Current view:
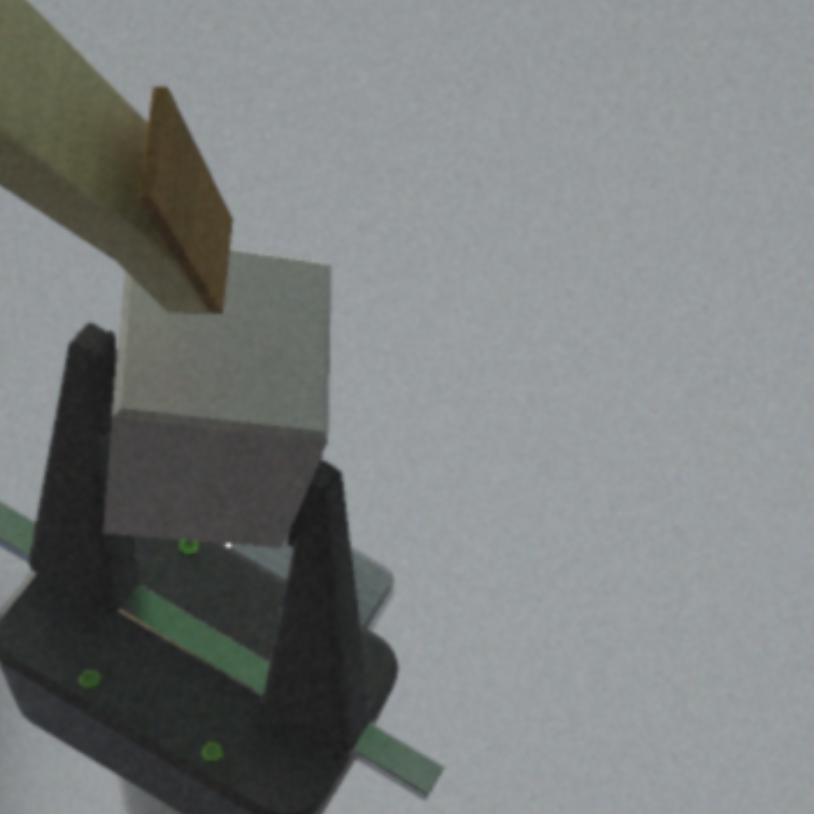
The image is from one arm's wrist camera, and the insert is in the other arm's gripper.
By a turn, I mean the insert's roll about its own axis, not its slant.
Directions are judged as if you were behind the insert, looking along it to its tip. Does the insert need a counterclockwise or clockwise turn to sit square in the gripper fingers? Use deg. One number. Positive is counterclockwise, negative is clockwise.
31
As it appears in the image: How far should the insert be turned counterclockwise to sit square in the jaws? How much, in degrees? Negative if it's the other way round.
-31
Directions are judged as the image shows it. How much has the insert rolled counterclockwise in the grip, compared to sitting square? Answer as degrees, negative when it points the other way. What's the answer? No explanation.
31
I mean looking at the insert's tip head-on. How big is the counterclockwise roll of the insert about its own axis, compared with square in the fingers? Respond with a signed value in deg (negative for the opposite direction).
31
